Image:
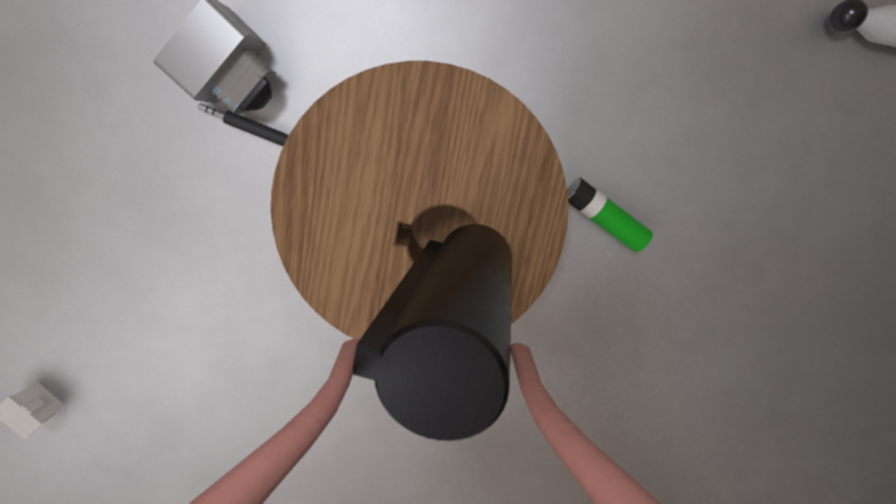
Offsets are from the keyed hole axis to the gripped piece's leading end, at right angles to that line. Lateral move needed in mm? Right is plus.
-13.3 mm
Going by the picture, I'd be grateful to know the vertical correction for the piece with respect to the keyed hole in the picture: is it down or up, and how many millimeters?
Up, 4.5 mm
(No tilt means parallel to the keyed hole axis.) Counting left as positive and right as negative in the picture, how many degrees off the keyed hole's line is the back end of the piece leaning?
9°
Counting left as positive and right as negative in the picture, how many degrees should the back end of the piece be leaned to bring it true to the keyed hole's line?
-9°
